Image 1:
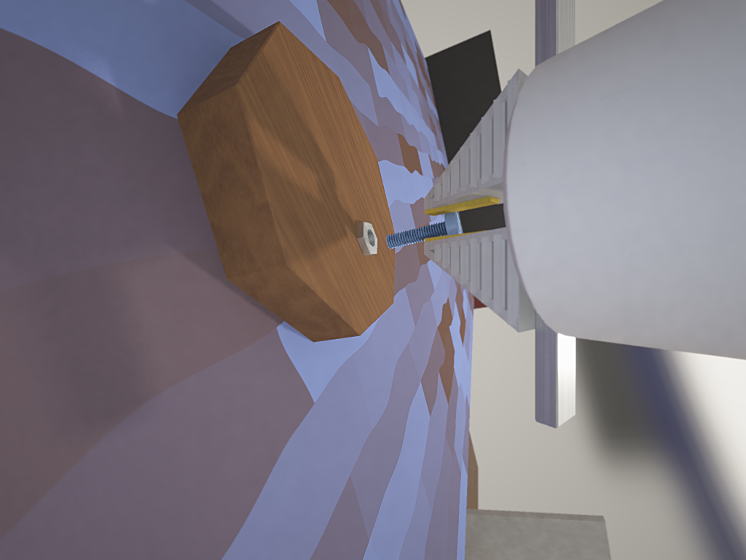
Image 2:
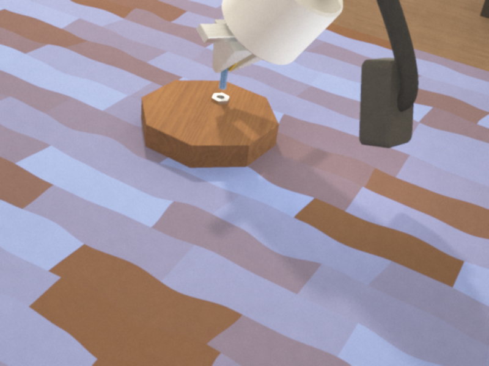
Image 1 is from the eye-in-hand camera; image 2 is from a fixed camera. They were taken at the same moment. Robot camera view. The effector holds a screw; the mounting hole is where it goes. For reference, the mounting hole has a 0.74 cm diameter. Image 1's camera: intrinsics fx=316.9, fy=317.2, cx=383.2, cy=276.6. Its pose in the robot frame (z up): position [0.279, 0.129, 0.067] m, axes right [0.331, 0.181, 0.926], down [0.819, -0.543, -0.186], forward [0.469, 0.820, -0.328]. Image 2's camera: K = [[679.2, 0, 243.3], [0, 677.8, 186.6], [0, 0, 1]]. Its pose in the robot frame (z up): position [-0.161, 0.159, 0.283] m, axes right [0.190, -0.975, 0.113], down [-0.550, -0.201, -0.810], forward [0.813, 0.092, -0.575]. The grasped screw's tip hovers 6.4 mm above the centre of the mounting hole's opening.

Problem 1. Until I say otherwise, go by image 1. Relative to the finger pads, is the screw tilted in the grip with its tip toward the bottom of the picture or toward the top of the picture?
Down
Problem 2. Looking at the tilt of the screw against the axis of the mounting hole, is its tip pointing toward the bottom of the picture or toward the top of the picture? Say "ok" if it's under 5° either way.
ok
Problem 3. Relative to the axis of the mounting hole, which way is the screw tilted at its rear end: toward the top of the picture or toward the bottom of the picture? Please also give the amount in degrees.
0.0°
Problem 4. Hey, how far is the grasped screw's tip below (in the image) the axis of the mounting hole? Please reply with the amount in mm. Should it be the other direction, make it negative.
+3.4
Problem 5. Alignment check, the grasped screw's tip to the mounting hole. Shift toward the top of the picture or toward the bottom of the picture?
Up
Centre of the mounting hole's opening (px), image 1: (371, 237)
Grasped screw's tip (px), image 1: (388, 242)
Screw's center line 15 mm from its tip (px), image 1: (424, 233)
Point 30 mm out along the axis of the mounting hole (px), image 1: (443, 219)
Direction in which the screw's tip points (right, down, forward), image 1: [-0.93, 0.19, 0.33]
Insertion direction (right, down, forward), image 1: [-0.93, 0.19, 0.33]
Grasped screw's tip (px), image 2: (222, 88)
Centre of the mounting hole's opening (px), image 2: (220, 96)
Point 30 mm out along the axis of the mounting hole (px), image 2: (224, 63)
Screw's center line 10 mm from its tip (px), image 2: (223, 76)
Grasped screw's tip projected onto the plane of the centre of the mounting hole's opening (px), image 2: (221, 95)
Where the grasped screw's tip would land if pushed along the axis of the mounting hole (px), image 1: (374, 245)
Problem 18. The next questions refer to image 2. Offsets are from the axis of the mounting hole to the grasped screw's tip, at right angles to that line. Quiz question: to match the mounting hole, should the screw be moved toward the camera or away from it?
Toward it
